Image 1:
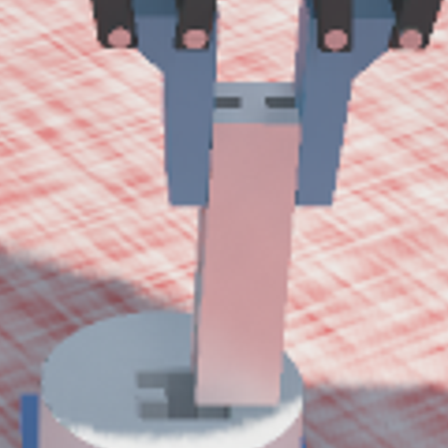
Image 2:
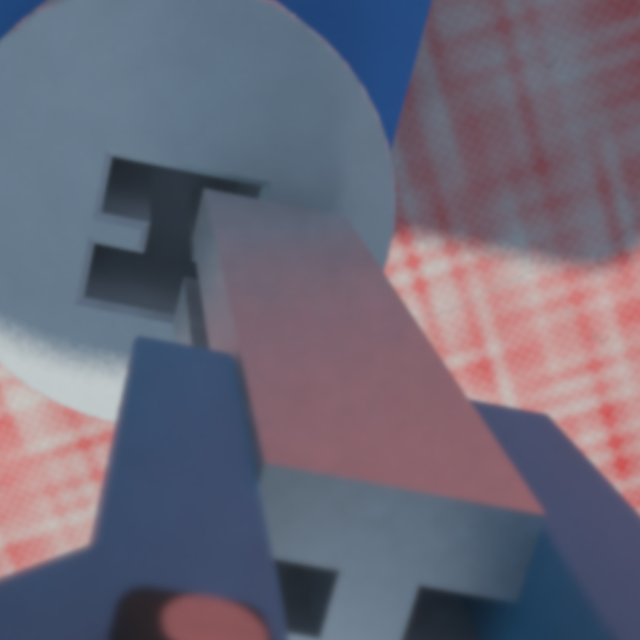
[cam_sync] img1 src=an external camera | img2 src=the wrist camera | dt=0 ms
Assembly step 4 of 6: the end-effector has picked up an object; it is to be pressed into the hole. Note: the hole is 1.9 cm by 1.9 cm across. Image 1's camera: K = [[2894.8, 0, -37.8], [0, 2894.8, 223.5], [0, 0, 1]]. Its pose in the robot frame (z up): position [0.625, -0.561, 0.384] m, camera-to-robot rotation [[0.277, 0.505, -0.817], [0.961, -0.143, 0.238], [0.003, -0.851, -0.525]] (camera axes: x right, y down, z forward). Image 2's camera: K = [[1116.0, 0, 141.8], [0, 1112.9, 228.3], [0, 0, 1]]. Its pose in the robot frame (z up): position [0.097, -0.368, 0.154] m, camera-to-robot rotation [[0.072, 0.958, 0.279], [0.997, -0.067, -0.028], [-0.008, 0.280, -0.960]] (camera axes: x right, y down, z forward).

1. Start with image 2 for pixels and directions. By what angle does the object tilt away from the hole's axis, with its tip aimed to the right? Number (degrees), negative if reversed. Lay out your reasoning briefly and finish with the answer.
Tip at (258, 271)
50 mm back along its center line: (321, 464)
If it were straight, that would be at (316, 467)
The difference has a component of 5.7 px to the right
At about 12.48 px/mm, that's 5.7 / 12.48 = 0.5 mm
Its rear end leans asin(0.5 / 50) = 1° that way, so its tip points to the left
=> -1

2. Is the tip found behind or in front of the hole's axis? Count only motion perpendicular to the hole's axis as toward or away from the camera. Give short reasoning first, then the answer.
Image 2: tip at (258, 271), hole at (171, 244)
Image 1: tip at (233, 382), hole at (182, 391)
Let g be the gap along the axis, d the offset away from image 2's camera, and s the offset to the right in image 2
s ≈ 10.1 mm
In image 2 it looks 3.9 mm out along the axis: 0.29 g + 0.95 d - 0.12 s = 3.9
In image 1 it looks 2.7 mm out along the axis: 0.82 g - 0.5 d + 0.27 s = 2.7
Solving: g = 2.7 mm, d = 4.5 mm
=> Behind

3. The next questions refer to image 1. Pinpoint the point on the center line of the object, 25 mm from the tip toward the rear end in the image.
(240, 285)

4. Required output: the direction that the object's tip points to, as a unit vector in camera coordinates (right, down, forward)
[-0.01, 0.85, 0.52]

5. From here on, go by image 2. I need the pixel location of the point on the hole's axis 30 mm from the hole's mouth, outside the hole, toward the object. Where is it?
(176, 332)

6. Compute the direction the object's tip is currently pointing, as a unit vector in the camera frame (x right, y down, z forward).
[0.00, -0.27, 0.96]

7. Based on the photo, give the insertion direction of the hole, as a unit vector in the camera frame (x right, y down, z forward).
[0.01, -0.28, 0.96]

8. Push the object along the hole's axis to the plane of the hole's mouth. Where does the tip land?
(256, 264)

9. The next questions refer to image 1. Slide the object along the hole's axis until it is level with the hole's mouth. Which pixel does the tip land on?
(232, 392)
